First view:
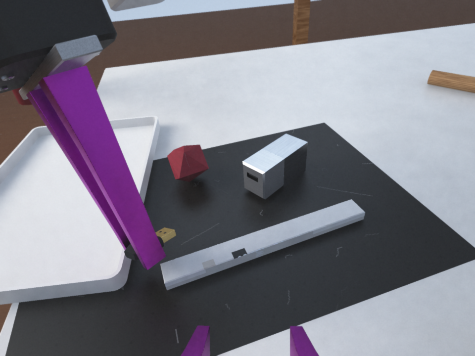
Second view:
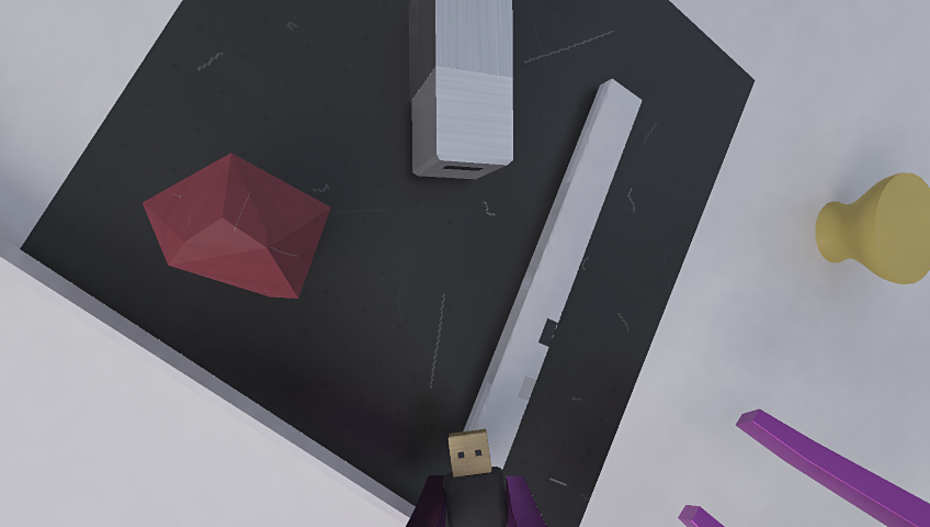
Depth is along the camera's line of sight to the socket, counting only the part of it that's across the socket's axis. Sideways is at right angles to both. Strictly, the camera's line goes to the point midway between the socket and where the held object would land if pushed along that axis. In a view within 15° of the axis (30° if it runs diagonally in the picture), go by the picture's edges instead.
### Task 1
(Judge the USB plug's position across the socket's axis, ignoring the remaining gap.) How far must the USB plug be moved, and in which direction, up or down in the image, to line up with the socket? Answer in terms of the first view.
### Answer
1.7 mm down

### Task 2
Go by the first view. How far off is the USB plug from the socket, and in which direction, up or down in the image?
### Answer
1.7 mm up

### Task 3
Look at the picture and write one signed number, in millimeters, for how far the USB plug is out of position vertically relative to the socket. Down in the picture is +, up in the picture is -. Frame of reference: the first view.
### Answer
-1.7 mm

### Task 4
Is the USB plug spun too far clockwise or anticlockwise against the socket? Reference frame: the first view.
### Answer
anticlockwise

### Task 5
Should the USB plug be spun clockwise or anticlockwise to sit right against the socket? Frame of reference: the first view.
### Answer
clockwise

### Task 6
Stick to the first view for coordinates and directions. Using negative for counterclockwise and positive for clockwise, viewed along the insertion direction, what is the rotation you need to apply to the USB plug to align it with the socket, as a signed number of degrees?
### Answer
+22°

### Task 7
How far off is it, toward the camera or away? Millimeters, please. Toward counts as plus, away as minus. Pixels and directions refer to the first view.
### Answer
+1.8 mm

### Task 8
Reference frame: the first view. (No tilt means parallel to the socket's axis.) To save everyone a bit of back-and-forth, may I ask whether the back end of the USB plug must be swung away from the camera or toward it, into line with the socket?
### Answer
Away

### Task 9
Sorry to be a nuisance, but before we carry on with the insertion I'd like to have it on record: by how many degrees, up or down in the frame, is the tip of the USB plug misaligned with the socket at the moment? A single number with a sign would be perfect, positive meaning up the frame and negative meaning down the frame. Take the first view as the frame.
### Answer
-4°

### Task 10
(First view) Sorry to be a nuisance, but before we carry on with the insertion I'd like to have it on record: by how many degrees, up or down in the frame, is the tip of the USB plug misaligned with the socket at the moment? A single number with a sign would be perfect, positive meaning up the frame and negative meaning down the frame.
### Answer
-4°
